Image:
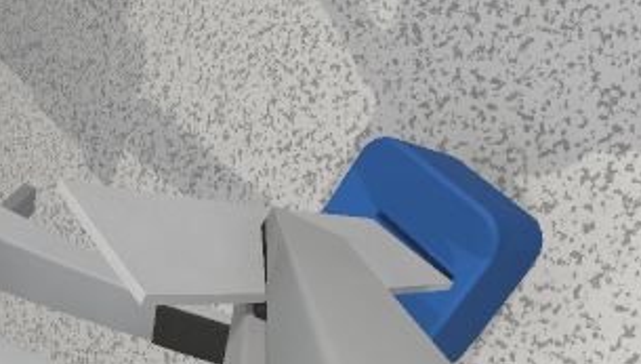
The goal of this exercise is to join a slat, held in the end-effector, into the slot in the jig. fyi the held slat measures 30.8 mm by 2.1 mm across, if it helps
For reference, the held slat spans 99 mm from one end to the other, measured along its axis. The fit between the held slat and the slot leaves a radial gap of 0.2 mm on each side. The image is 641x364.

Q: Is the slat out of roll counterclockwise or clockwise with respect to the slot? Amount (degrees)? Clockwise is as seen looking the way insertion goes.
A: 4 degrees counterclockwise

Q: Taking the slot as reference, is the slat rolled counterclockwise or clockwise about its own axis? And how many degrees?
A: 4 degrees counterclockwise

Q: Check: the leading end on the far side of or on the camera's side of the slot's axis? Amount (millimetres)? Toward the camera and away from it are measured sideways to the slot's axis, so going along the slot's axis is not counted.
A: 3.2 mm to the camera's side

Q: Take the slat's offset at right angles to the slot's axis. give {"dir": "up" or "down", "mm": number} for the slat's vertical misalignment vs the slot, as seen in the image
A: {"dir": "down", "mm": 2.1}

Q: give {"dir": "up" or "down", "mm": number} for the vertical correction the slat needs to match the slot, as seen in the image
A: {"dir": "up", "mm": 2.1}

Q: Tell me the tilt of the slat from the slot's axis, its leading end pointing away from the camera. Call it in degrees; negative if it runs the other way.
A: -1

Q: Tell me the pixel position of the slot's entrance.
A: (413, 245)

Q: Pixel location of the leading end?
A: (409, 252)

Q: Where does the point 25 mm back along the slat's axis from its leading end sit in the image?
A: (358, 251)

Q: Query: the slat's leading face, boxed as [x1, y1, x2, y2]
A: [368, 218, 453, 289]

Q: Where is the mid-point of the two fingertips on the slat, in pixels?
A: (293, 246)

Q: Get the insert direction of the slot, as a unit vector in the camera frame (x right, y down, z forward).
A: [0.68, 0.21, 0.71]

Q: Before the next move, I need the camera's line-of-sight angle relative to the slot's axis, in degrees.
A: 28

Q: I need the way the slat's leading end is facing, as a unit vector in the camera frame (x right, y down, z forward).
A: [0.69, 0.21, 0.70]

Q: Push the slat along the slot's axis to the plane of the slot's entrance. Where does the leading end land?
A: (423, 253)

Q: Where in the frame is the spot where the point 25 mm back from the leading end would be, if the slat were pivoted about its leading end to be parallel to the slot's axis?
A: (359, 251)
